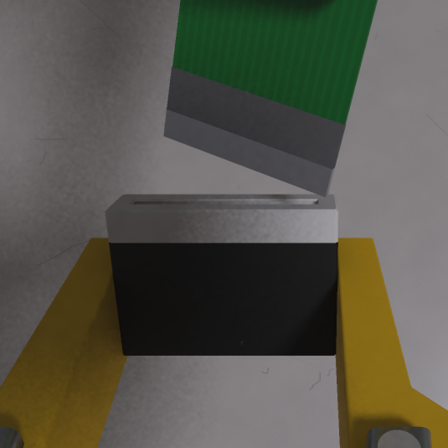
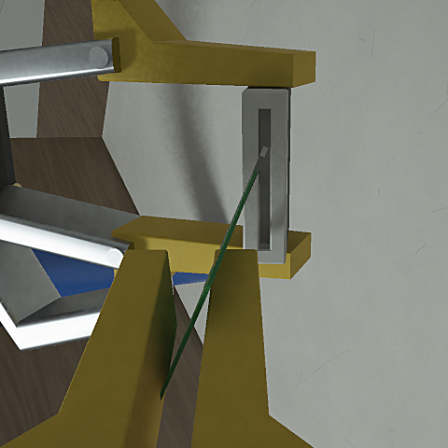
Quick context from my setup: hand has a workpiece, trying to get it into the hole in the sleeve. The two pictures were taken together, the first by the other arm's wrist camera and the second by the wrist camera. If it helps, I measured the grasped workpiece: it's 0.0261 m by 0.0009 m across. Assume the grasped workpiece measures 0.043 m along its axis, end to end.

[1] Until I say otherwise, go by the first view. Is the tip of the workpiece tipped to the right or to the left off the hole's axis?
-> left
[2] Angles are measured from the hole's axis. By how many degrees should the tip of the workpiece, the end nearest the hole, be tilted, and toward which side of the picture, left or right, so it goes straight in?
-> 12° to the right
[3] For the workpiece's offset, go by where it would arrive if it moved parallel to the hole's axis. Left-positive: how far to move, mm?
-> 3 mm
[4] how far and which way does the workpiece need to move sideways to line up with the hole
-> 3 mm left
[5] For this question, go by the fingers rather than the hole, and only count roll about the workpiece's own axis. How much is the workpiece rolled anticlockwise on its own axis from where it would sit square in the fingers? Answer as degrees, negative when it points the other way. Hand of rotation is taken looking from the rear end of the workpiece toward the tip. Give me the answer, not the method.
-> -22
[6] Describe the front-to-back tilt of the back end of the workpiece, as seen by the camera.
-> Leaning toward the camera
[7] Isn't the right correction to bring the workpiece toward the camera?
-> No
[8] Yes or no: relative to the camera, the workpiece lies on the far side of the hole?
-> No
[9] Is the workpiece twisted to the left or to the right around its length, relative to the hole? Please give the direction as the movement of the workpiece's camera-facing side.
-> left
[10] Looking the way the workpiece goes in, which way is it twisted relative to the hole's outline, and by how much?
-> Clockwise, 23°
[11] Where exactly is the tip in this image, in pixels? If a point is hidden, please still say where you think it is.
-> (242, 164)
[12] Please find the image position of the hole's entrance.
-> (225, 201)
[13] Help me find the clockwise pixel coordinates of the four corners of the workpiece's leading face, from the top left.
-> (164, 136), (168, 135), (326, 195), (323, 196)
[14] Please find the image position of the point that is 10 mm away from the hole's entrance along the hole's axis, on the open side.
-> (221, 134)
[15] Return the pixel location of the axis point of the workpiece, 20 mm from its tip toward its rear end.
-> (269, 15)
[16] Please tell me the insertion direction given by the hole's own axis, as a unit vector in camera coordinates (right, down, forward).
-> [0.00, 0.94, 0.35]
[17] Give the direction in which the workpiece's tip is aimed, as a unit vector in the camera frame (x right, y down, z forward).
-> [-0.22, 0.87, 0.43]
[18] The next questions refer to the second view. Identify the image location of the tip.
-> (240, 206)
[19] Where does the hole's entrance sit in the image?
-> (264, 181)
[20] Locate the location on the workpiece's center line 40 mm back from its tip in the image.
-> (182, 345)
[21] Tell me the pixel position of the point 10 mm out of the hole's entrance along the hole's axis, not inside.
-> (260, 194)
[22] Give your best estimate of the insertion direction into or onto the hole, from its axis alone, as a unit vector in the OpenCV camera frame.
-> [0.06, -0.35, 0.94]
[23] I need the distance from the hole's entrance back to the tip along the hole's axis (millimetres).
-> 7 mm
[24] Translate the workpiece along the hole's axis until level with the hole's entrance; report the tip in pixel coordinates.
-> (243, 198)
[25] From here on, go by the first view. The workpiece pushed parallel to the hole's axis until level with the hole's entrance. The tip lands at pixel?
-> (244, 209)
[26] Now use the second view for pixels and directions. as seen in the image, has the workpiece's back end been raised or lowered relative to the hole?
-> it's been lowered.
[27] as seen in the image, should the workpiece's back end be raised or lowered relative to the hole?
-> it should be raised.
